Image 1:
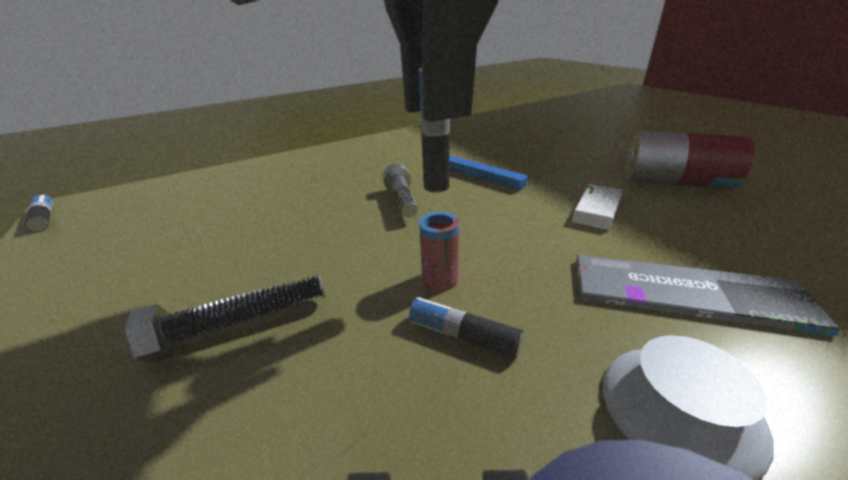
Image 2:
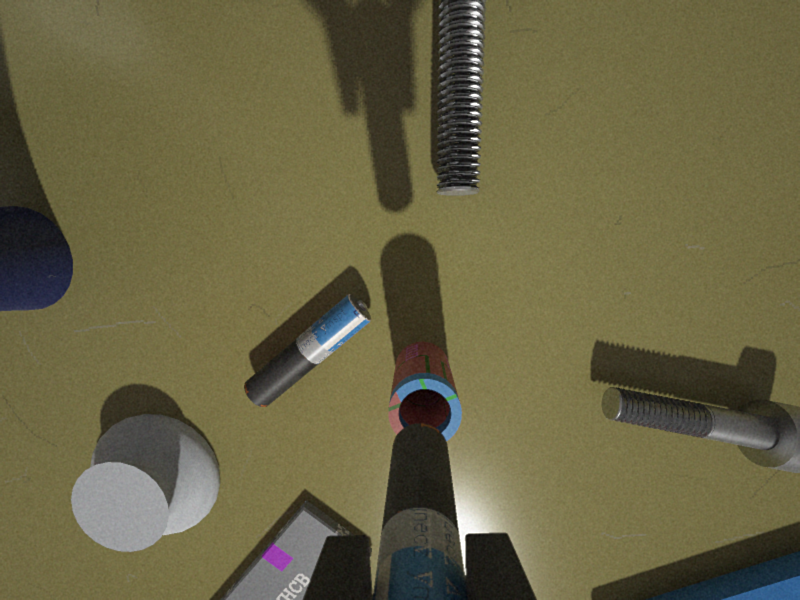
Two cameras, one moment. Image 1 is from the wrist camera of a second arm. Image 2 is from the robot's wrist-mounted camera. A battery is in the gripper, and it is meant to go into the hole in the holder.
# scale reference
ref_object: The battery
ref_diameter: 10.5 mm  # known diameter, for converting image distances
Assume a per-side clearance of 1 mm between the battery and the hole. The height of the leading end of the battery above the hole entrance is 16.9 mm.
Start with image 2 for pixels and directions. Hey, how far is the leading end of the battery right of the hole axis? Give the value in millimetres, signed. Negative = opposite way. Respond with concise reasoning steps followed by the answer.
Tip at (420, 447), hole at (424, 413)
Gap along the axis ≈ 16.9 mm
Pushed straight in, it lands at (419, 408)
Its miss has a component of 5.4 px left
Scale that way ≈ 4.24 px/mm
Offset = 5.4 / 4.24 = 1.3 mm
So: -1.3
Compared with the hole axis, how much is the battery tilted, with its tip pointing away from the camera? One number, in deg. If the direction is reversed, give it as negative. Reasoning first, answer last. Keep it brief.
If it were straight, the battery would be seen about 31° from end-on
It's seen about 31° from end-on
Its rear end leans 31 - 31 = 0°
So: 0
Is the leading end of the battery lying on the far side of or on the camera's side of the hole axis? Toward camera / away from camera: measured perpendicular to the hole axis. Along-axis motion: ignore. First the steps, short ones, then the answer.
Image 2: tip at (420, 447), hole at (424, 413)
Image 1: tip at (436, 187), hole at (438, 221)
Let g be the gap along the axis, d the offset away from image 2's camera, and s the offset to the right in image 2
s ≈ -1.3 mm
In image 2 it looks 6.2 mm out along the axis: 0.44 g + 0.9 d + 0.01 s = 6.2
In image 1 it looks 13.7 mm out along the axis: 0.86 g + 0.23 d + 0.45 s = 13.7
Solving: g = 17.0 mm, d = -1.4 mm
So: camera's side
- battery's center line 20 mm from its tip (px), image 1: (435, 138)
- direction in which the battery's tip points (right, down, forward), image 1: [0.04, 0.83, 0.55]
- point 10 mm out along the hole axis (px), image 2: (426, 435)
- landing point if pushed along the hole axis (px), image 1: (437, 223)
